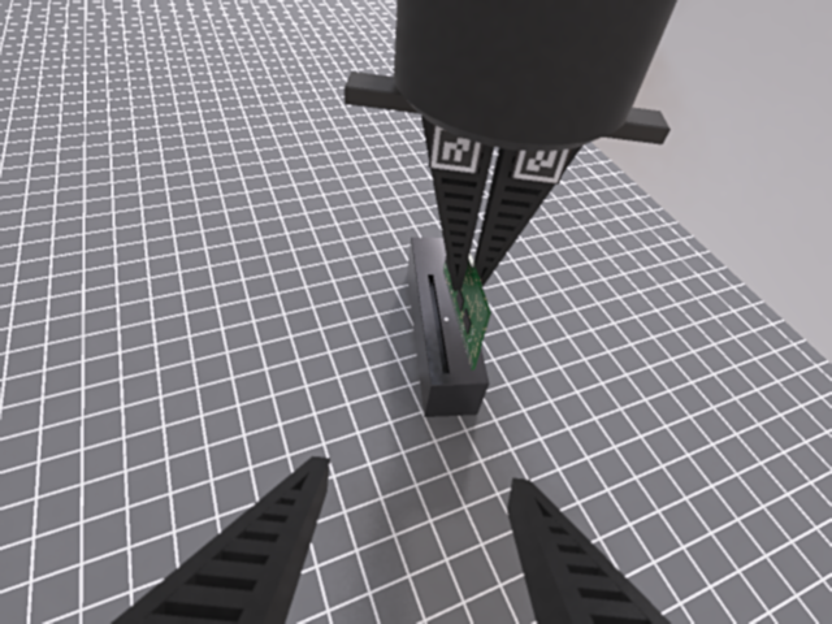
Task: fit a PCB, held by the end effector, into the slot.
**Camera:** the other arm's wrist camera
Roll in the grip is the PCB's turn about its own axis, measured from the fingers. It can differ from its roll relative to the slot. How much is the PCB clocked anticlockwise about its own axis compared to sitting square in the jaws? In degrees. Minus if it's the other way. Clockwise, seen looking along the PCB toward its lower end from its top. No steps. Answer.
13
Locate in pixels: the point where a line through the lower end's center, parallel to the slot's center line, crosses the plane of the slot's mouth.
(450, 342)
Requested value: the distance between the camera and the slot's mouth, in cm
26.0 cm
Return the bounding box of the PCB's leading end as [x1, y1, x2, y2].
[443, 273, 474, 368]
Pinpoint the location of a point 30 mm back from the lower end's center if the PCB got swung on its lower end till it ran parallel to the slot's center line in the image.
(467, 272)
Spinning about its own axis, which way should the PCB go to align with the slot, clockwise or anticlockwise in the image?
It should go clockwise.
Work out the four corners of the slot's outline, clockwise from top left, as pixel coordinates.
(427, 274), (433, 274), (450, 373), (442, 374)
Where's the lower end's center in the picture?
(457, 316)
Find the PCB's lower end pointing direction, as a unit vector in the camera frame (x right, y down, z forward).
[-0.10, 0.69, 0.72]
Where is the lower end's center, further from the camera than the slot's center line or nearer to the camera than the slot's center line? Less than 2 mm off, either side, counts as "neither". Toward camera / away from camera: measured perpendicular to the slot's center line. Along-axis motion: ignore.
nearer
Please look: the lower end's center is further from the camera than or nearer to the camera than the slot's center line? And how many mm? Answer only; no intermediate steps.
nearer, 13 mm
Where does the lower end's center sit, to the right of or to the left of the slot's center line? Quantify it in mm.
right, 9 mm
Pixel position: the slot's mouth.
(437, 319)
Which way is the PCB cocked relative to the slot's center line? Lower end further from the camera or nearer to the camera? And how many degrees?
nearer, 5°
